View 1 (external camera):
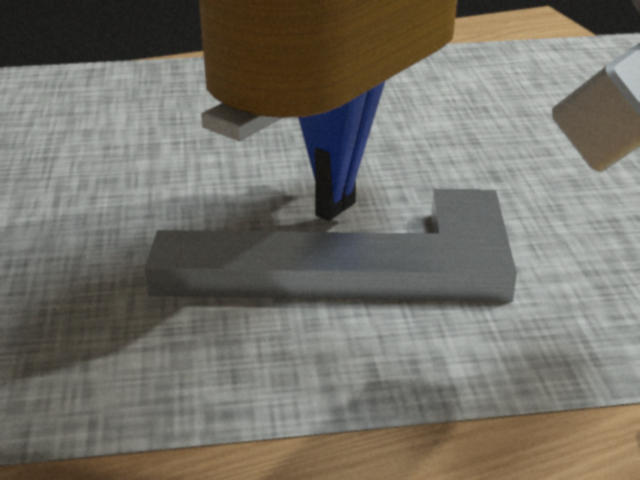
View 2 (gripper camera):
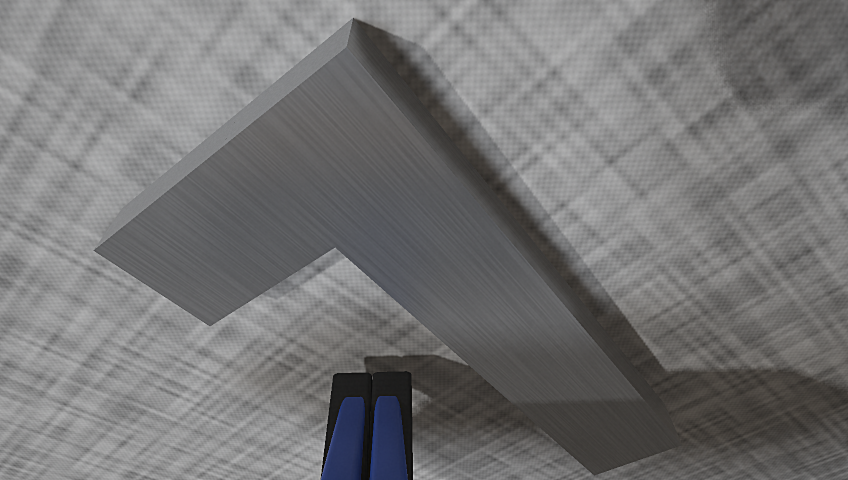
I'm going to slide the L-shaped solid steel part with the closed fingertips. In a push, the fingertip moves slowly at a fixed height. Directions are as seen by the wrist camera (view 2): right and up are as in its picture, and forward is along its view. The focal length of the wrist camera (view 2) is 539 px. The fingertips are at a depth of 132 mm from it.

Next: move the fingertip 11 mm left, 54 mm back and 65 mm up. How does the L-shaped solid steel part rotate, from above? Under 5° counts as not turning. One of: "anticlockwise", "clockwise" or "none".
clockwise

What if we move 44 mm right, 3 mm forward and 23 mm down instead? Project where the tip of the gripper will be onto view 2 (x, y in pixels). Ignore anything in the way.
(549, 470)

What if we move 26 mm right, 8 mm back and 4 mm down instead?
(482, 408)
